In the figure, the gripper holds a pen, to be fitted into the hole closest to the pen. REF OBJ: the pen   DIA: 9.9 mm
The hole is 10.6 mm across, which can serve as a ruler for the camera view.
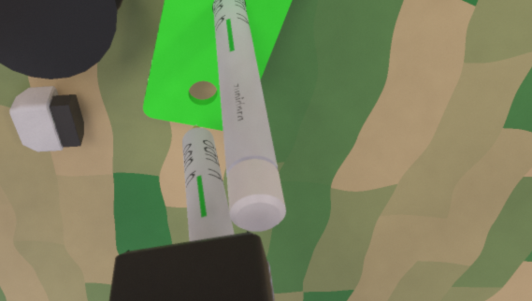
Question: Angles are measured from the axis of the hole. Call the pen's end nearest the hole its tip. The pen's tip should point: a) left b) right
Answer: b

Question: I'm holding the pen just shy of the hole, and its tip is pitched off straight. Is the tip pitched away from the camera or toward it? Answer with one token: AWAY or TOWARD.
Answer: AWAY

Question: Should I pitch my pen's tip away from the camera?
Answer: No.

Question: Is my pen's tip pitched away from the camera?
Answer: Yes.

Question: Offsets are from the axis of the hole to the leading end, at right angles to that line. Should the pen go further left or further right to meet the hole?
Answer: right

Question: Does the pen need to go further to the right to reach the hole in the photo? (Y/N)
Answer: Y
